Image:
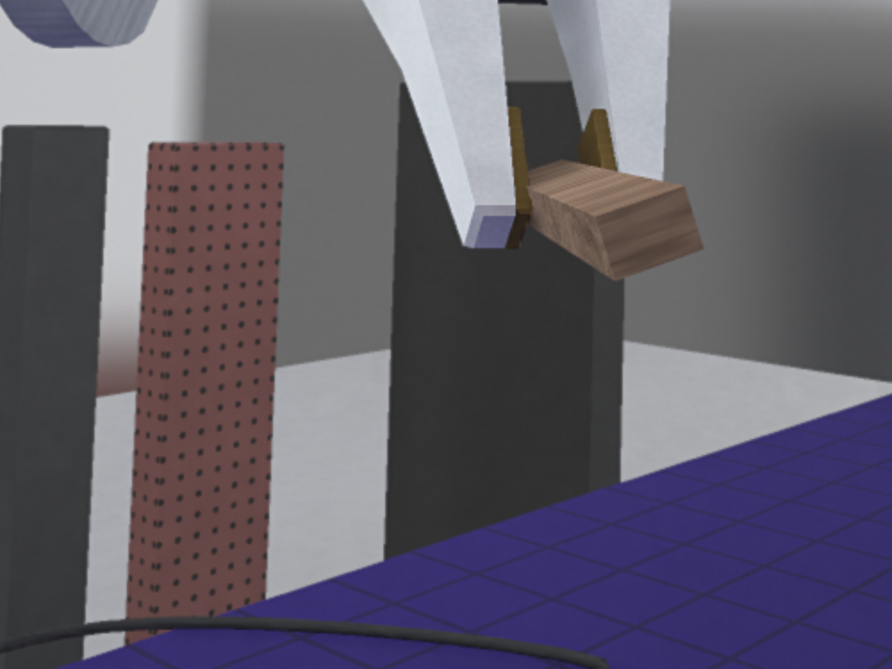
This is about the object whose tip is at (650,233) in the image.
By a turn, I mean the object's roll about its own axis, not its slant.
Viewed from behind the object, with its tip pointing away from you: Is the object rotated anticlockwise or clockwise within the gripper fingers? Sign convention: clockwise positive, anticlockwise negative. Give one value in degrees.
19
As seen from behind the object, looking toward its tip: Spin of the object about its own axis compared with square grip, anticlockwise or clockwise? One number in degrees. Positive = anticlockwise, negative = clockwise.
-19
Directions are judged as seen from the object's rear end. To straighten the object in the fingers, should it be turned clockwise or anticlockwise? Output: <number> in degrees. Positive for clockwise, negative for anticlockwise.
-19
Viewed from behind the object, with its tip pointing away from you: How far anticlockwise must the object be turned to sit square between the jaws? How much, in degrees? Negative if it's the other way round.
19
